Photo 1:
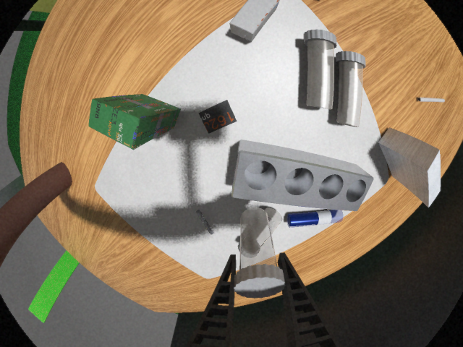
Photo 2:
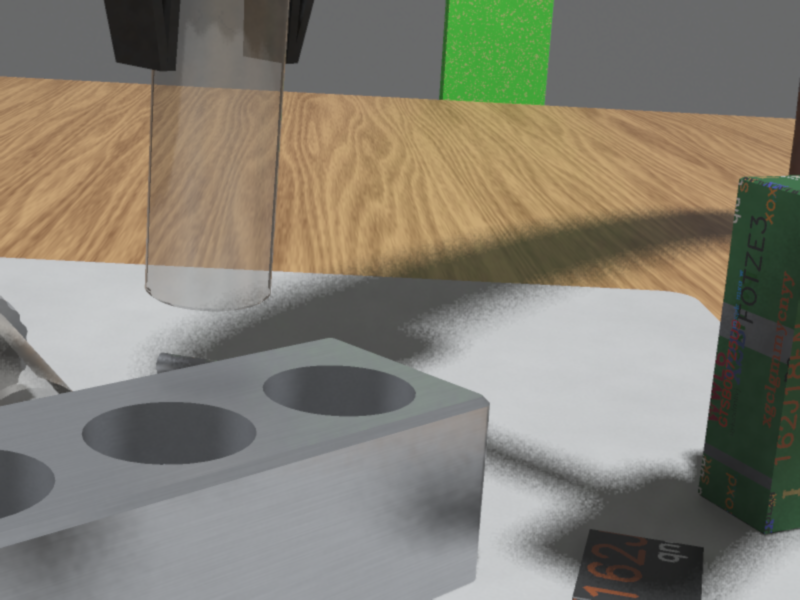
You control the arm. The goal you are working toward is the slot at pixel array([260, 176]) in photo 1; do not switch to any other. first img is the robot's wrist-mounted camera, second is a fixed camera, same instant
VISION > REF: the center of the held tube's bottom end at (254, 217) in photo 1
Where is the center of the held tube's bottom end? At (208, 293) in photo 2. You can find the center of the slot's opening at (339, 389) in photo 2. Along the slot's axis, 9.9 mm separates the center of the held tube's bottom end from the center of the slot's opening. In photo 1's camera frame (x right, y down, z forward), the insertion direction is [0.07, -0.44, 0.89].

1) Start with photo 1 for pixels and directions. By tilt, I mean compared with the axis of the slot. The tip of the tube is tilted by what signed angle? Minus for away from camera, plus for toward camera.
-2°
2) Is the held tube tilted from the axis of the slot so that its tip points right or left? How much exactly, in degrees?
1° left
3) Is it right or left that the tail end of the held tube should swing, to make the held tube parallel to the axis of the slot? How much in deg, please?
1° left
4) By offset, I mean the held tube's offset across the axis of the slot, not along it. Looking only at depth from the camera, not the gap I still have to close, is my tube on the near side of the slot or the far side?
It's on the far side.
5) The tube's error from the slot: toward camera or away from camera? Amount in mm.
Away from camera, 38.1 mm.
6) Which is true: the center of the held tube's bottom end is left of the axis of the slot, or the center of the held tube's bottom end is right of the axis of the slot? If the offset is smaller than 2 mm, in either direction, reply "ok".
left
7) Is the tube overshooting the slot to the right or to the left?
left
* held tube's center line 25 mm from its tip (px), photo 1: (255, 236)
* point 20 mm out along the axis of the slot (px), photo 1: (262, 187)
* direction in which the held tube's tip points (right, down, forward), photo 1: [0.06, -0.40, 0.91]
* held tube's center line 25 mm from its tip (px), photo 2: (213, 175)
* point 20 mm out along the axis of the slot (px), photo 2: (344, 287)
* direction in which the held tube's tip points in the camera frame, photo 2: [-0.09, 0.95, 0.29]
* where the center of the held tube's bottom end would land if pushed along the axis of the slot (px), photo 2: (207, 339)
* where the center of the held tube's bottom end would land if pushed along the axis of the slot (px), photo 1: (253, 211)
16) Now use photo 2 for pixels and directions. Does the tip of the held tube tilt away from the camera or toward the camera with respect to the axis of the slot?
away
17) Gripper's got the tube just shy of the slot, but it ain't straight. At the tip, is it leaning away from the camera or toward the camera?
Away
